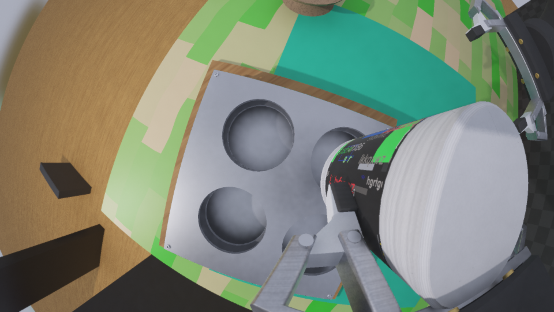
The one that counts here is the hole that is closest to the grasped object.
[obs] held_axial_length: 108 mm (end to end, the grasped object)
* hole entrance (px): (345,162)
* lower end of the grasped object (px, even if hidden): (361,181)
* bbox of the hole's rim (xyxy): [310, 126, 376, 197]
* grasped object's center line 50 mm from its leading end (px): (398,190)
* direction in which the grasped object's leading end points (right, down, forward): [0.00, 0.03, 1.00]
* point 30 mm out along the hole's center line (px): (357,162)

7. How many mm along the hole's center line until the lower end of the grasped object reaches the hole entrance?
Can't tell exactly from this far: roughly 43 to 64 mm. A closer look would settle it.

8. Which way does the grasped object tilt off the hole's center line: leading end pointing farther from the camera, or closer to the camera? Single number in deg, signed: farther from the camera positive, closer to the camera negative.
0

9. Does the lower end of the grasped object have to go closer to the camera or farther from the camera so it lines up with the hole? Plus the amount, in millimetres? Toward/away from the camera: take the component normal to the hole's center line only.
farther, 2.7 mm

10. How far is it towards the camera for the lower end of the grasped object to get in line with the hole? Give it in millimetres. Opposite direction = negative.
-2.7
